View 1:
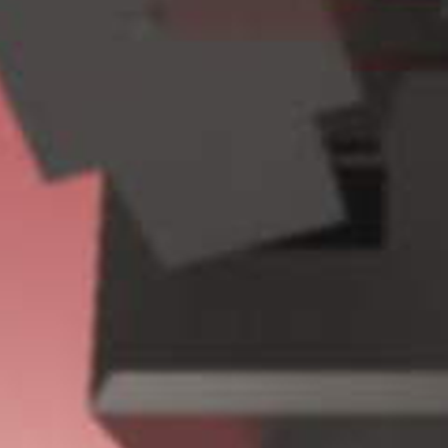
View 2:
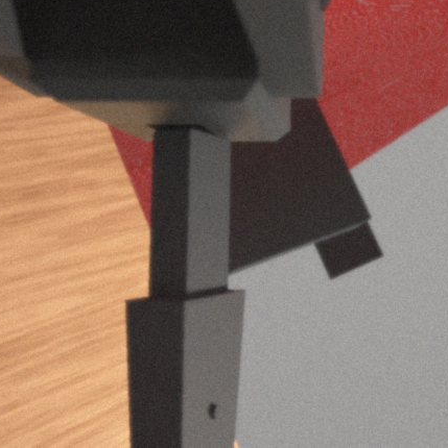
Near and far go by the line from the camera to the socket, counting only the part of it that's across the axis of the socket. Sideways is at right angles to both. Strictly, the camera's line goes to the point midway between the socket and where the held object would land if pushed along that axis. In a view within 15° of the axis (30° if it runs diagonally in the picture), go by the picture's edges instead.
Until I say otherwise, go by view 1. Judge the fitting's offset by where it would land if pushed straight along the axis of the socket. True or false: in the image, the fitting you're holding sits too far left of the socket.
True

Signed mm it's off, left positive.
1.8 mm

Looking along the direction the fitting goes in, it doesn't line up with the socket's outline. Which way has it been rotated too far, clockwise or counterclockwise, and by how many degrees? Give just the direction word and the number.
counterclockwise 16
